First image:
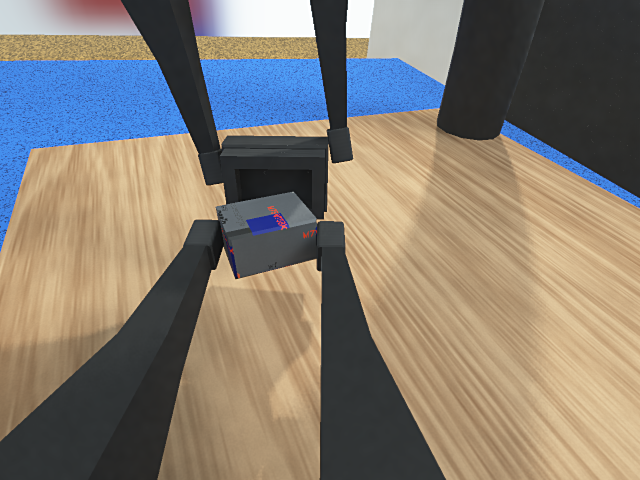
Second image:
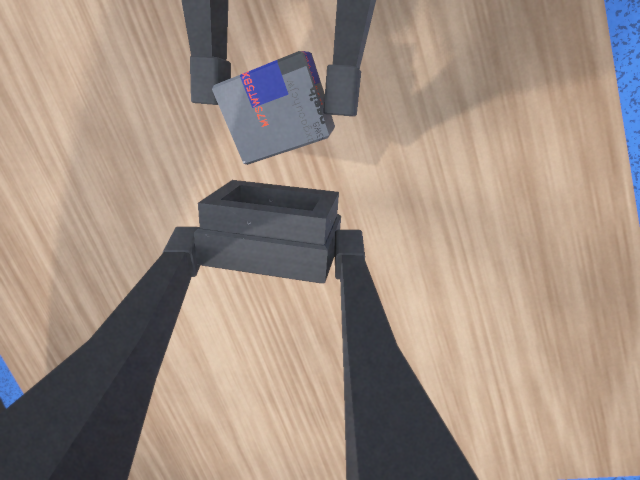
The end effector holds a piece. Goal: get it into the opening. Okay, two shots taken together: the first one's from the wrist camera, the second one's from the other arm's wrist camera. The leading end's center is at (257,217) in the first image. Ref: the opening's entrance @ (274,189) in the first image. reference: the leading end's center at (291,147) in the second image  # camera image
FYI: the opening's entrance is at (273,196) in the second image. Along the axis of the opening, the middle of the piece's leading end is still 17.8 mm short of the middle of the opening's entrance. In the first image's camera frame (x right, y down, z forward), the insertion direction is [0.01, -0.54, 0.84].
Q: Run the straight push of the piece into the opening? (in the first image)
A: Not yet. Tilt the piece's tail end 21° to the left and 9° away from the viewer, pivoting on its leading end. Roll it 2° clockwise, as seen from its tail end. Shift the piece 3.7 mm to the right and 5.4 mm toward the viewer. Then guide it straight in.

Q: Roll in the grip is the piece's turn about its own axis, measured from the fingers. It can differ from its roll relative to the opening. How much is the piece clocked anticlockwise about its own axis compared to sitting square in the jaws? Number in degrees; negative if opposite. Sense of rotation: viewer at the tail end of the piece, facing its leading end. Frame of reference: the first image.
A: 3

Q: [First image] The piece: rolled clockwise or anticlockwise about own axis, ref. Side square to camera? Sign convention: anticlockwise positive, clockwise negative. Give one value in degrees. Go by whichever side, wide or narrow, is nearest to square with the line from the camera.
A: -20
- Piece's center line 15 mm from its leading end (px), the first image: (267,234)
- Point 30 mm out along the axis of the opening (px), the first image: (265,223)
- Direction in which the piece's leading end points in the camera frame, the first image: [-0.38, -0.47, 0.80]
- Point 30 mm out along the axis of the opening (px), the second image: (274,110)
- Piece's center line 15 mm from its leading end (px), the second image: (275,104)
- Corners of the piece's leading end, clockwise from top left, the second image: (247,164), (260,154), (333,130), (327,138)
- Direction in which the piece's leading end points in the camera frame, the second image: [0.33, 0.87, 0.36]
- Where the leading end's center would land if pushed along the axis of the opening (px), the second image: (290,195)
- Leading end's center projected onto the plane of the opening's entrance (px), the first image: (263,197)
